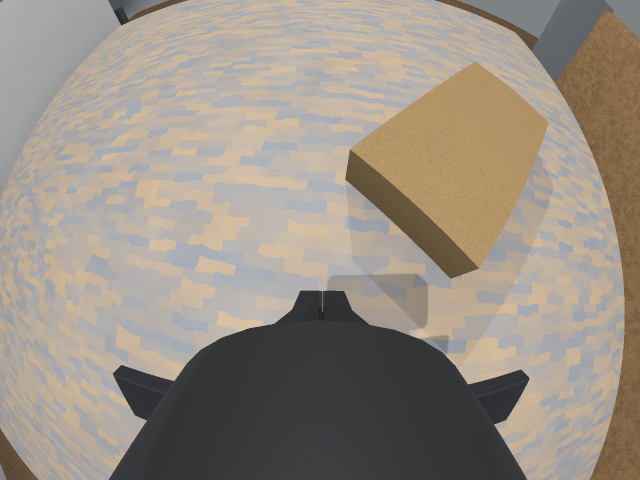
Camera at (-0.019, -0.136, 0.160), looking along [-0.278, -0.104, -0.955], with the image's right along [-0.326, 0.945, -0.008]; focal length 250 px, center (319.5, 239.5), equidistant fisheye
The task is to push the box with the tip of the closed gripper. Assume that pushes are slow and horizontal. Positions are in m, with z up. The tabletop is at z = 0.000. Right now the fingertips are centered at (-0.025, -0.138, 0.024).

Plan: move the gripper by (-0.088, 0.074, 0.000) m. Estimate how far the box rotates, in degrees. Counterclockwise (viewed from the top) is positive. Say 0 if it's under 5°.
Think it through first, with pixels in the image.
The push goes from (322, 303) to (467, 207).
In the image, it goes mostly right.
The center of mass is at (474, 140). Projected to the push's height, it's at (477, 136).
The push's line passes below the center of mass.
Pushing right, below the center of mass, turns it counterclockwise.
Answer: 9

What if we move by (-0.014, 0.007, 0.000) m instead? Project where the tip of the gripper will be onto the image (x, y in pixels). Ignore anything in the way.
(342, 282)

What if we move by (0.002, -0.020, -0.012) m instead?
(289, 296)

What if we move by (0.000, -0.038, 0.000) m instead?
(258, 280)
